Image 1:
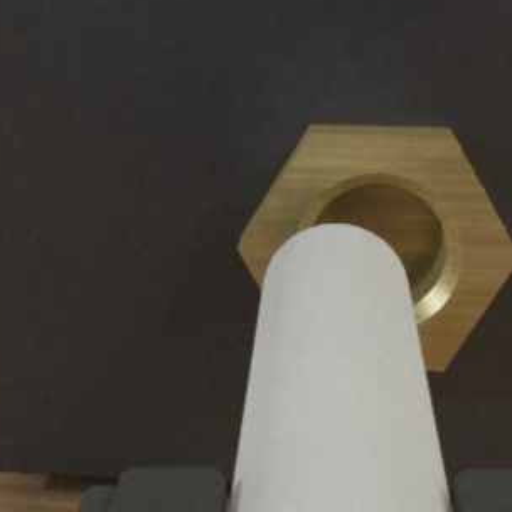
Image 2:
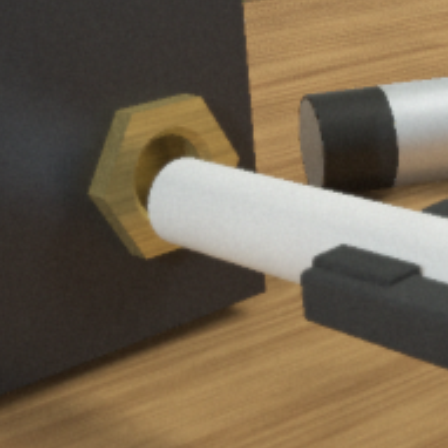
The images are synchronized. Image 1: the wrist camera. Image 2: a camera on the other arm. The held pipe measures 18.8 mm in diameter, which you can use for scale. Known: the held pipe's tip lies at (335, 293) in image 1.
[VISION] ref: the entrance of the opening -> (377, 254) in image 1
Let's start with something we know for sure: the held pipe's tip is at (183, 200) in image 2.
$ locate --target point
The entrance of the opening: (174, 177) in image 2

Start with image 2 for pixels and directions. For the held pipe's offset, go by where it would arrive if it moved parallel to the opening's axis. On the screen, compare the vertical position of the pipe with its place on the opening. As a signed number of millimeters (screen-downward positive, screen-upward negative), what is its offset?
+4.5 mm
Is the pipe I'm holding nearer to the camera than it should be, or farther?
It's nearer than it should be.
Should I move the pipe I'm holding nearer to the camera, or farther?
I should move it farther.
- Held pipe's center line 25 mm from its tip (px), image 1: (337, 370)
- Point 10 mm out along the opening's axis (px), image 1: (380, 278)
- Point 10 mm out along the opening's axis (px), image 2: (202, 184)
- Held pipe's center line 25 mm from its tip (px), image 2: (259, 222)
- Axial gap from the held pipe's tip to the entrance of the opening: 10.4 mm
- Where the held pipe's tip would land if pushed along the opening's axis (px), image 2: (154, 192)
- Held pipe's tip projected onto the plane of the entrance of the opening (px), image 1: (335, 268)
